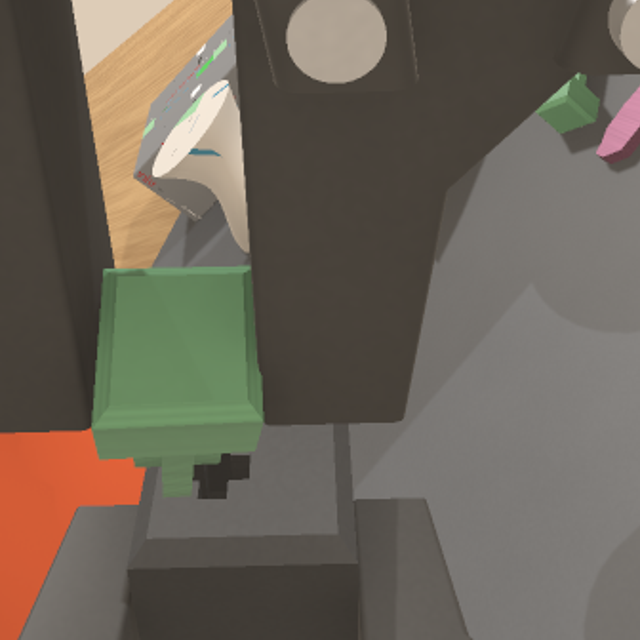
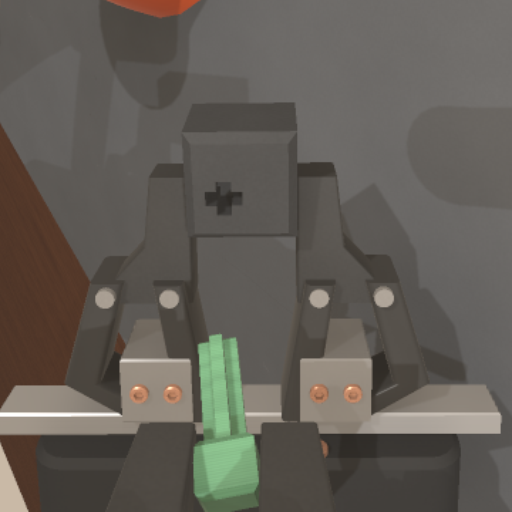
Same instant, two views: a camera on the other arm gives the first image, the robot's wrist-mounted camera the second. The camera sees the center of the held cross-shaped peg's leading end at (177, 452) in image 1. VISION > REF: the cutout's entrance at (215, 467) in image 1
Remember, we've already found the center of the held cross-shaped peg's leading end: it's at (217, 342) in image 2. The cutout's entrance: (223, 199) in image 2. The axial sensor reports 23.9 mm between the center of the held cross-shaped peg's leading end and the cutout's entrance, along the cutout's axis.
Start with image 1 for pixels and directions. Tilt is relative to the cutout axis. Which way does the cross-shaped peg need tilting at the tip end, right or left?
Right
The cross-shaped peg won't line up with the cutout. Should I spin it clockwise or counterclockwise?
Spin it 6° clockwise.
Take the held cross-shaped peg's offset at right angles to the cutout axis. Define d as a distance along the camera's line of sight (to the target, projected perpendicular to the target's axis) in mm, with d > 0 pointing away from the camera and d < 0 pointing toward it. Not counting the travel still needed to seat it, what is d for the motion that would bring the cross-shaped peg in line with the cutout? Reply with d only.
17.1
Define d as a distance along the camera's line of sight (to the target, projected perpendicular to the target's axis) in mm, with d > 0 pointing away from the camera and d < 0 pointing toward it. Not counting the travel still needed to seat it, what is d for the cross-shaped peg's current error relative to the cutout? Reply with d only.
-17.1
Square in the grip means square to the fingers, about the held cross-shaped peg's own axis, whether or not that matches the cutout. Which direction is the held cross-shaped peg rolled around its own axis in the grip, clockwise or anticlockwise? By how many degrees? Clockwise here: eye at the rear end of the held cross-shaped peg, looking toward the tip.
anticlockwise, 4°
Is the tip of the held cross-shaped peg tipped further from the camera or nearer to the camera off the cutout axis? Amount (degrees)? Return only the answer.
further, 26°
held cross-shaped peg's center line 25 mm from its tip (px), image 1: (179, 343)
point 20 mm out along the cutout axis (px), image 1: (201, 338)
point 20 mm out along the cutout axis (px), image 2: (215, 250)
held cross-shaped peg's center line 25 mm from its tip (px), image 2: (230, 494)
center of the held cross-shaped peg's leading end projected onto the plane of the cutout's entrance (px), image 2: (227, 268)
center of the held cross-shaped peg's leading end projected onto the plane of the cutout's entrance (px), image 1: (200, 621)
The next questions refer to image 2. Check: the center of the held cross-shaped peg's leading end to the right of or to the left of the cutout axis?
right
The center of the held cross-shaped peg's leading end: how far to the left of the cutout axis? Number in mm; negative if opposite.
-3.0
